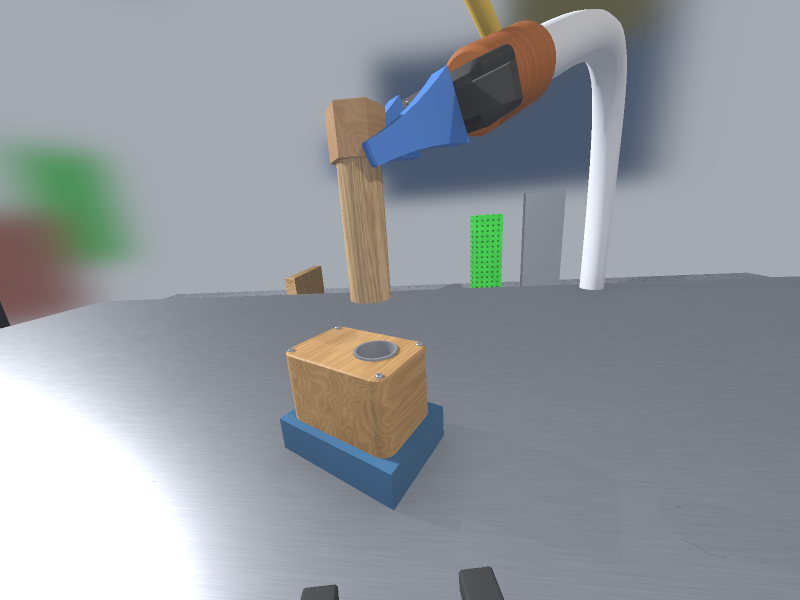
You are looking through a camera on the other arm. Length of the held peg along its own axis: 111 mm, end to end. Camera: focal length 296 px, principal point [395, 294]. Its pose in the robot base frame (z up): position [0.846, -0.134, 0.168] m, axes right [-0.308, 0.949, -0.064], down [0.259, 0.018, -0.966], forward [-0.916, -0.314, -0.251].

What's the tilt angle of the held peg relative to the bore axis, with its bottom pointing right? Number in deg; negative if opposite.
0

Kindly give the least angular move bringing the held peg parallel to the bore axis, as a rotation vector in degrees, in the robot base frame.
[0, 0, 0]

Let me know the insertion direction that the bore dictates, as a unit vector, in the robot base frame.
[0.00, 0.00, -1.00]

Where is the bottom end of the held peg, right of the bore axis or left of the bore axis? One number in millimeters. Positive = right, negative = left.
0.0
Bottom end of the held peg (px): [371, 297]
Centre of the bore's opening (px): [375, 349]
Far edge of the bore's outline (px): [374, 341]
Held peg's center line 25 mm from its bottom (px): [367, 260]
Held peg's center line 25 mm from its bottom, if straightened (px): [367, 260]
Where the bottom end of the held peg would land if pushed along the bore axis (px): [375, 349]
